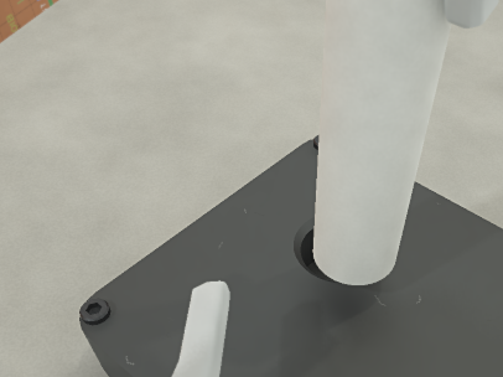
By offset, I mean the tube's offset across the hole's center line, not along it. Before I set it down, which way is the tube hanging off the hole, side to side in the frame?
Right

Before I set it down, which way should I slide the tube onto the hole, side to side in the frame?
Left

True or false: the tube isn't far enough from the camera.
True

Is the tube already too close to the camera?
Yes
